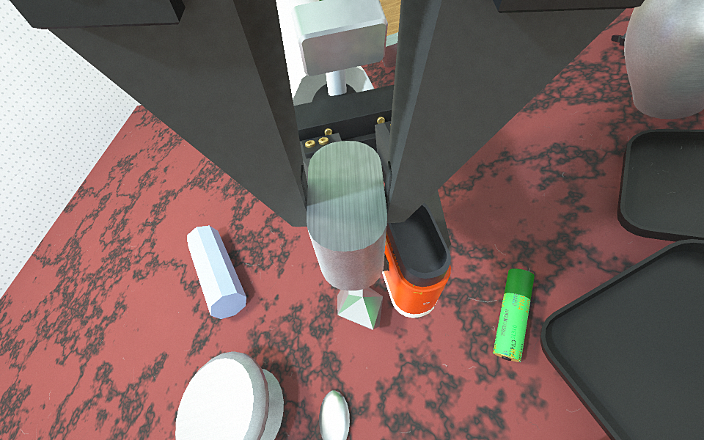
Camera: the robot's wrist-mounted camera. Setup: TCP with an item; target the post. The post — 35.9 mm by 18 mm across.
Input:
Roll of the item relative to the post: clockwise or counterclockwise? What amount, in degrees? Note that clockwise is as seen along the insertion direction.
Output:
clockwise, 12°

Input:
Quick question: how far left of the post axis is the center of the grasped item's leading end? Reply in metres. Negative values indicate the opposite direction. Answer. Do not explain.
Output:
0.0250

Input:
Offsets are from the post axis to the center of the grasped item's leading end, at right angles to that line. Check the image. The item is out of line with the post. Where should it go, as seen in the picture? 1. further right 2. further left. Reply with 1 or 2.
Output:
1

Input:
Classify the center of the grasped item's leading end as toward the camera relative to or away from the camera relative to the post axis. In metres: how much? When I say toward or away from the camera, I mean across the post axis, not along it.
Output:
toward, 0.0041 m

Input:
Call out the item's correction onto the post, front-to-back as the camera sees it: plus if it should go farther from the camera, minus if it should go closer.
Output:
+4.1 mm

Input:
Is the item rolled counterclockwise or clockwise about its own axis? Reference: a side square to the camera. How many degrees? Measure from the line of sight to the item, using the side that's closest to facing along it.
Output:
clockwise, 3°

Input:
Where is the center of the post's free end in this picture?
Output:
(416, 234)

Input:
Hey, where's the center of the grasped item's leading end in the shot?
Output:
(351, 239)

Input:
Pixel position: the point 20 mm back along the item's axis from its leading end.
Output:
(348, 211)

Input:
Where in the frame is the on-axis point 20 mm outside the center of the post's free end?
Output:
(423, 205)

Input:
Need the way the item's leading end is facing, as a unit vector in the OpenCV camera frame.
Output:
[0.05, 0.52, 0.85]

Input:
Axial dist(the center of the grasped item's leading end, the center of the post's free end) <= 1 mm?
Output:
yes

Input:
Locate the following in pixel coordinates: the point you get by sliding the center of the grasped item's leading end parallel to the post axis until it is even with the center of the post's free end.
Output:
(351, 239)
